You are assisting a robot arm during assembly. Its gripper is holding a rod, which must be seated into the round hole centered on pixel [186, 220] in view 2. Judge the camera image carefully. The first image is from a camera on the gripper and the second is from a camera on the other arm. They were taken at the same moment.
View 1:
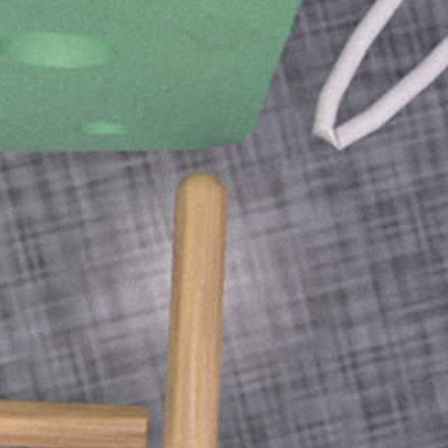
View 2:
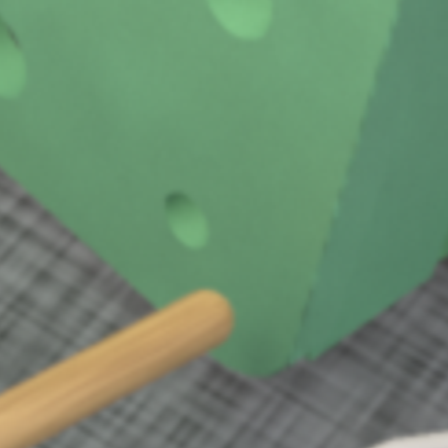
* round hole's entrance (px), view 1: (103, 128)
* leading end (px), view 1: (202, 172)
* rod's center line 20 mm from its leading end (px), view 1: (196, 313)
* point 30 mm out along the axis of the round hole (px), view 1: (106, 341)
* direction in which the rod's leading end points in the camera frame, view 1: [0.04, -1.00, 0.07]
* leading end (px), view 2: (225, 308)
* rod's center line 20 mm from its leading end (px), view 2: (104, 373)
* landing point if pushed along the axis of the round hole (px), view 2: (261, 284)
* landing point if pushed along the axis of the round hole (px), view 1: (201, 127)

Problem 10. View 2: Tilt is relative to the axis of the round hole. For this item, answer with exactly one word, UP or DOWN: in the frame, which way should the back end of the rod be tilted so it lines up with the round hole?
DOWN

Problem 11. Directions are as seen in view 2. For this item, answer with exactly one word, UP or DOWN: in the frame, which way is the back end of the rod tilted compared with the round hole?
UP

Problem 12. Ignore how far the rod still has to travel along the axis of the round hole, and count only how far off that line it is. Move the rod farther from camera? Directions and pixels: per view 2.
Yes

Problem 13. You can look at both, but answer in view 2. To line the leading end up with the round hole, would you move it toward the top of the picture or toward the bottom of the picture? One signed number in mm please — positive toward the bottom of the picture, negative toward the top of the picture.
-12.2

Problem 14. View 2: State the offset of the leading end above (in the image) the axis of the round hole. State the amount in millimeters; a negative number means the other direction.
-12.2

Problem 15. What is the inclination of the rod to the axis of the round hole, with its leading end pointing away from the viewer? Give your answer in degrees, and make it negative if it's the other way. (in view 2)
2

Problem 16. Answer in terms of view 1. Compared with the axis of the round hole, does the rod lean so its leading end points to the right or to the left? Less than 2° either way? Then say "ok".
right
